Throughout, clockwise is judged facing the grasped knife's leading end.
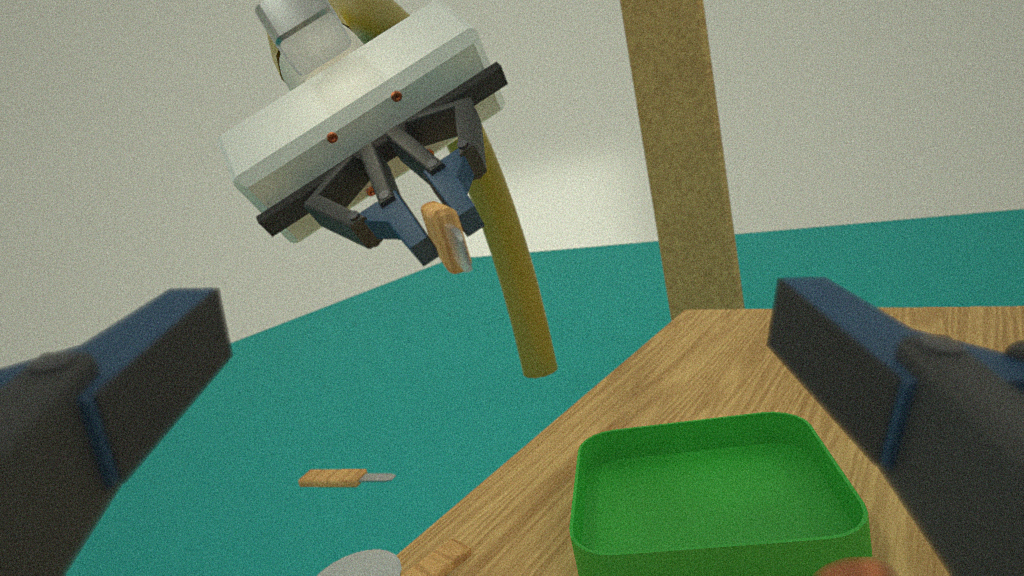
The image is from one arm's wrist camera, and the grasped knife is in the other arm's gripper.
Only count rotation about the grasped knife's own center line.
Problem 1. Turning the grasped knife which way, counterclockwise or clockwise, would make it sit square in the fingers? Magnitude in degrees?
16.3° counterclockwise

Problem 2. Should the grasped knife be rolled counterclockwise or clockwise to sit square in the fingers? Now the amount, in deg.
16.3° counterclockwise
